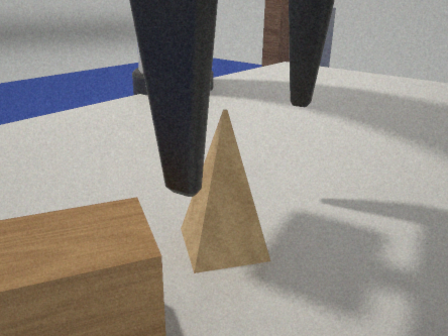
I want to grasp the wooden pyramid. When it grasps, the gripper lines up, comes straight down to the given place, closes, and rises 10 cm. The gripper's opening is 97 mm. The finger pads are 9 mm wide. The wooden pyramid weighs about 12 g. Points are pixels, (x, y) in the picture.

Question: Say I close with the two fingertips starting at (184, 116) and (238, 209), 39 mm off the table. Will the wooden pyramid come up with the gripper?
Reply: Yes.
